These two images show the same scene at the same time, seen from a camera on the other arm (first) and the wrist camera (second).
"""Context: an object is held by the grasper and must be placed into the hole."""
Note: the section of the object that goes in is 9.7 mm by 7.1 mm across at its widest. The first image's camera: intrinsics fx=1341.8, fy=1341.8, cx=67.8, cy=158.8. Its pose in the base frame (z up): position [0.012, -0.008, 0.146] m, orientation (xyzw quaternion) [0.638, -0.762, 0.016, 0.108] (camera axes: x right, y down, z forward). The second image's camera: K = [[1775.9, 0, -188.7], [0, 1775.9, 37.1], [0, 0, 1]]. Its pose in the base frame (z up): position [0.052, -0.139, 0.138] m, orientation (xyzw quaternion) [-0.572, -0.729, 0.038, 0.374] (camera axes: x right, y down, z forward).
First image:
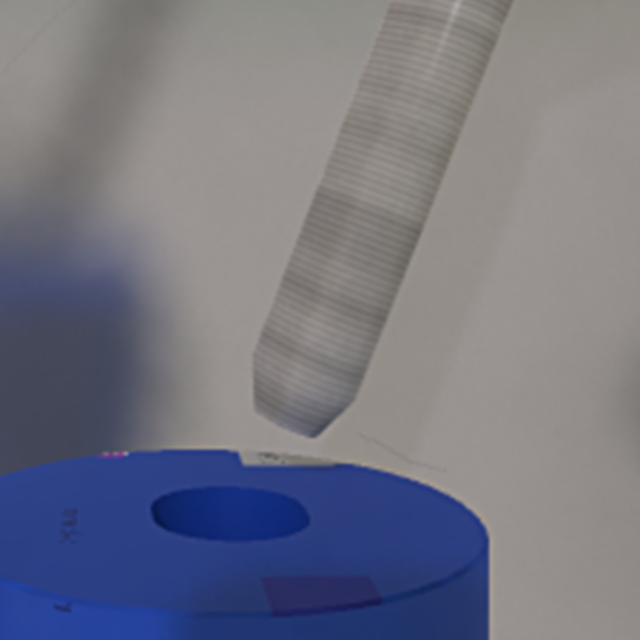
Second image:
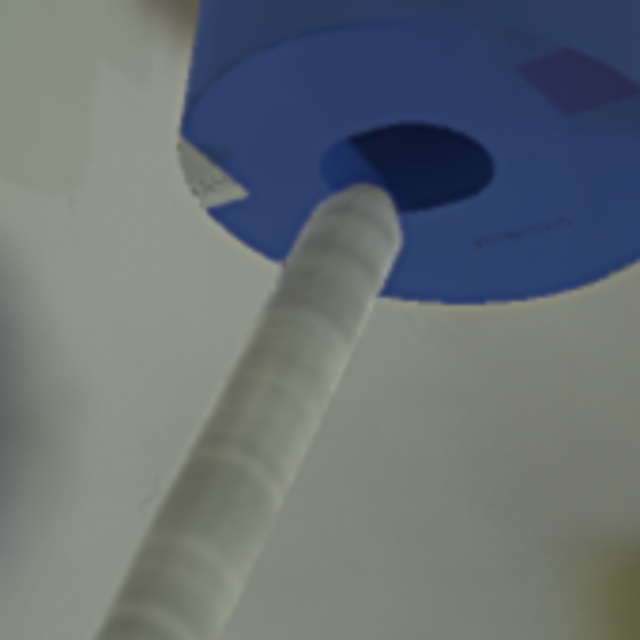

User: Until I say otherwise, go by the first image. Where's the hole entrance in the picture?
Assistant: (229, 512)

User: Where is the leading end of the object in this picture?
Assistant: (284, 422)

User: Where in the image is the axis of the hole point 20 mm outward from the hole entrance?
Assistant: (227, 261)

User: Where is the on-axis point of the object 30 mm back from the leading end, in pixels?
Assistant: (422, 71)

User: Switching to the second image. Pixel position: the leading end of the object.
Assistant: (363, 211)

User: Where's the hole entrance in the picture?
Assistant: (405, 169)

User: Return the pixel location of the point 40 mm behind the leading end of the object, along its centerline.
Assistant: (194, 553)

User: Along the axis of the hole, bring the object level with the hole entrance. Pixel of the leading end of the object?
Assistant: (369, 143)

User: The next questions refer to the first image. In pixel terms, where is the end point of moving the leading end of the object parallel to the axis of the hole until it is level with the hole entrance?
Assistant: (285, 509)

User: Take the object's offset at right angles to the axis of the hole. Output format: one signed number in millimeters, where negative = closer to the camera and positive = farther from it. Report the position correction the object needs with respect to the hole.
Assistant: -1.1

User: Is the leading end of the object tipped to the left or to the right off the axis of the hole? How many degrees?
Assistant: Left, 22 deg

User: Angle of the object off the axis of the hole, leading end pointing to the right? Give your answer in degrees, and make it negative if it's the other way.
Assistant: -22

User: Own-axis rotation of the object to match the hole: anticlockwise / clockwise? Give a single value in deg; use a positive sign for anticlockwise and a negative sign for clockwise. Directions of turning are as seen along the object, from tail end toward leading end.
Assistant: -32

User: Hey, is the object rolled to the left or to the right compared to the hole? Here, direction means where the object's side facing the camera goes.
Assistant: Right

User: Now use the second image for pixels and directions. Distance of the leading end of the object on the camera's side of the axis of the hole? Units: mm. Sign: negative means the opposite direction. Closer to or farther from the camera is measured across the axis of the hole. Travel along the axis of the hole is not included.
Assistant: +3.3
